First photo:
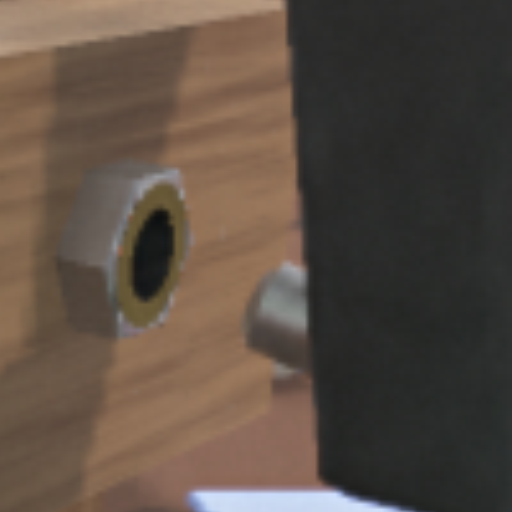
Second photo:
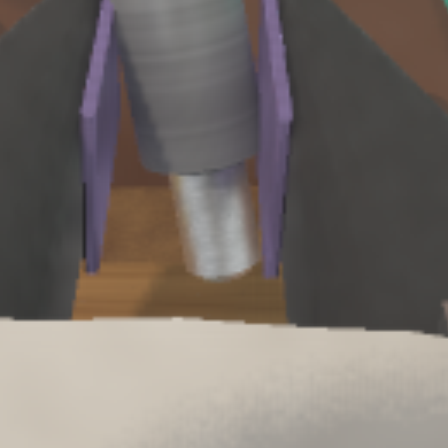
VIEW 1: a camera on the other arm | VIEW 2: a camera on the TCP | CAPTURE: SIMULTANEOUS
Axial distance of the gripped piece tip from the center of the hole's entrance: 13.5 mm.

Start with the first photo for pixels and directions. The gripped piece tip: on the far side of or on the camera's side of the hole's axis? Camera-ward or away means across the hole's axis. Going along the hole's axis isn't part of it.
Camera's side
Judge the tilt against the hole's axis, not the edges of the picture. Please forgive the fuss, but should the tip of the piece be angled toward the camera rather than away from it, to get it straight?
No
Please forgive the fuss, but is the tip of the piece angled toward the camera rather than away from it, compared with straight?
Yes
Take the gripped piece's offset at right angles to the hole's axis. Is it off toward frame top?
No
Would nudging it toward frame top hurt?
No
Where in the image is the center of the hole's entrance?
(152, 254)
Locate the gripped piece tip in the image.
(255, 300)
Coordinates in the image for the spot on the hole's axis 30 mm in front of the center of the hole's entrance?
(466, 321)
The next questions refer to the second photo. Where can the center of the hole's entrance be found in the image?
(163, 361)
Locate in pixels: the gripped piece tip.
(225, 270)
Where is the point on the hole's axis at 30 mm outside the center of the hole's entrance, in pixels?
(157, 146)
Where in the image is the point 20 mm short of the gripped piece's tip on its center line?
(194, 96)
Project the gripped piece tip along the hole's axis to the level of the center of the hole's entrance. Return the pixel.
(223, 358)
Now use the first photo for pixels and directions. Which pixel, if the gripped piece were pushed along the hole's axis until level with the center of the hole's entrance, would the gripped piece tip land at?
(116, 270)
